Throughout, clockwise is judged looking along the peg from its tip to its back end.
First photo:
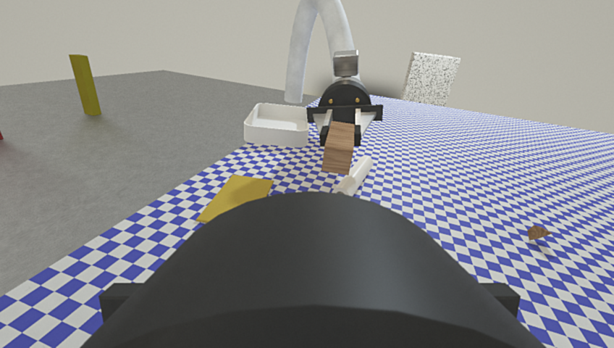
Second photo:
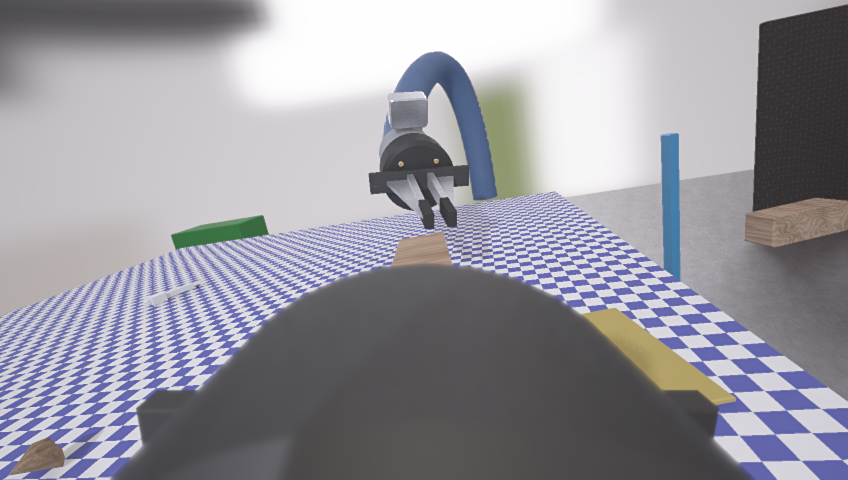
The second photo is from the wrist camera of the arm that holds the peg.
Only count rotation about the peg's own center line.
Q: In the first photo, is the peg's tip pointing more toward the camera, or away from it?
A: toward
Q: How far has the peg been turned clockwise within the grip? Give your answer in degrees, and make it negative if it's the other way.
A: 10
